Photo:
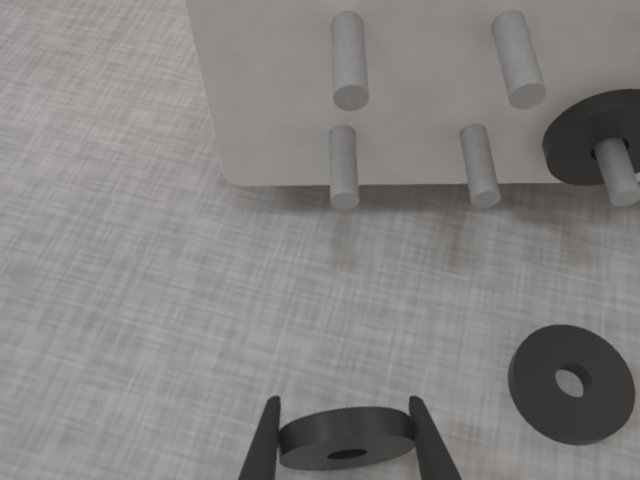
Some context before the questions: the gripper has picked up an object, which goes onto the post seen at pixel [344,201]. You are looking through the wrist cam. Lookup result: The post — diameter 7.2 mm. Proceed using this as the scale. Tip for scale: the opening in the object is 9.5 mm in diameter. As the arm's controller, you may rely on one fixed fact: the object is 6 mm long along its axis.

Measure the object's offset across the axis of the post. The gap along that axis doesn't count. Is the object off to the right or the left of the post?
It's off to the left.

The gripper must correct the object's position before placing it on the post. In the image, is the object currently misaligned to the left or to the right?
To the left

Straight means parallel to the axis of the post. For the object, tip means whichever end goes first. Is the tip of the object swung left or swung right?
It's swung left.

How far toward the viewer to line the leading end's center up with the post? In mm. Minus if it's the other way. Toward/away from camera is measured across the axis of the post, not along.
22.8

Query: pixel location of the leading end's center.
[343, 427]

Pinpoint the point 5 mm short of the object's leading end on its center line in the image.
[346, 448]

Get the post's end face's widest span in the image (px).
29 px

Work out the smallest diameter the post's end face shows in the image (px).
17 px

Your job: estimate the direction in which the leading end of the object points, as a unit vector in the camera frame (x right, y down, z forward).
[-0.11, -0.84, 0.54]

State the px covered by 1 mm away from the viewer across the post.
2.3

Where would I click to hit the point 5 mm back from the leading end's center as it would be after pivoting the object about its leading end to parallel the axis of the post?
[344, 449]

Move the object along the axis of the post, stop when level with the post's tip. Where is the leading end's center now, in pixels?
[337, 248]

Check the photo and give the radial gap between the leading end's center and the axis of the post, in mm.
22.9 mm

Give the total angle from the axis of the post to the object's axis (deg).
6°
